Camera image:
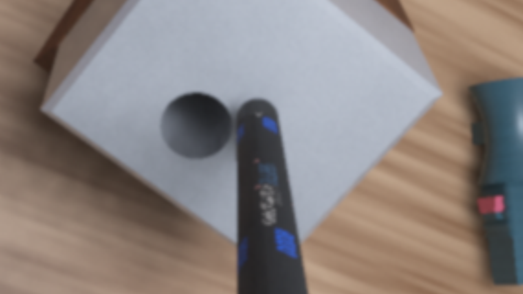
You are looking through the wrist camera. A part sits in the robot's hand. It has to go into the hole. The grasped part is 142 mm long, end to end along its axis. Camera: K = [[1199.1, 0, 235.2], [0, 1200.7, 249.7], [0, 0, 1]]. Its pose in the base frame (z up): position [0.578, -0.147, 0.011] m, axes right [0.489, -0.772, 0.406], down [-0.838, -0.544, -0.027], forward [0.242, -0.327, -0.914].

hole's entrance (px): (196, 126)
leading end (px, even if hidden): (257, 117)
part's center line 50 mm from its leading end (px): (263, 190)
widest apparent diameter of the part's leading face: 31 px
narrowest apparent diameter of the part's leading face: 31 px
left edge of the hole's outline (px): (160, 128)
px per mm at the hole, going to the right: 5.5
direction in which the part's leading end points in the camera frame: [0.00, -0.31, 0.95]
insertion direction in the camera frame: [-0.03, -0.48, 0.88]
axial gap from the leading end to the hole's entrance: 1 mm
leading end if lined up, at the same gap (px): (196, 127)
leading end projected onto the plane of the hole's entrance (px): (257, 116)
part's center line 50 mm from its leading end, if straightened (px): (273, 252)
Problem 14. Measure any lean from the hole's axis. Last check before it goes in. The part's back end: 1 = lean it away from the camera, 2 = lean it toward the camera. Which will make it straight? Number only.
1
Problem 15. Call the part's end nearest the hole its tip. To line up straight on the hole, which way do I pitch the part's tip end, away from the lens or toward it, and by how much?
Toward the lens, 11°
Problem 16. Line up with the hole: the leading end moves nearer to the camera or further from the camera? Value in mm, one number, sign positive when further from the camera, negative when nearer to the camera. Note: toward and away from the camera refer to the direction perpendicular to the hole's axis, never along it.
+1
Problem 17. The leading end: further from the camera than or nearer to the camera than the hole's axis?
nearer
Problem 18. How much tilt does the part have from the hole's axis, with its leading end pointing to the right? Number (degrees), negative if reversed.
+1
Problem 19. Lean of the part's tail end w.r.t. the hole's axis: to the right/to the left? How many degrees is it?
left, 1°
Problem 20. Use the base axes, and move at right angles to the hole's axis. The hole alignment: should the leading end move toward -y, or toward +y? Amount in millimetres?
+y, 7 mm
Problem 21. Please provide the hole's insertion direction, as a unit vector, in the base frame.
[0.60, 0.00, -0.80]
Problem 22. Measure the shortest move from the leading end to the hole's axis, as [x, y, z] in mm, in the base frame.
[-6.7, 7.4, -5.0]
